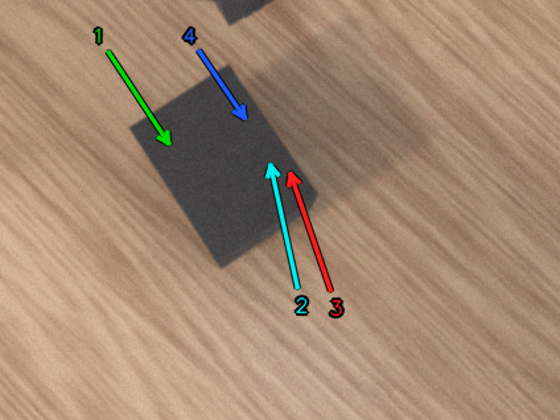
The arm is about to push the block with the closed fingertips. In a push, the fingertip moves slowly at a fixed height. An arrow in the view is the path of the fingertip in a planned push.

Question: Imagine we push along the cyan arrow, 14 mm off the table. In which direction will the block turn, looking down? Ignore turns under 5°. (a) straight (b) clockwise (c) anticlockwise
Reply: c
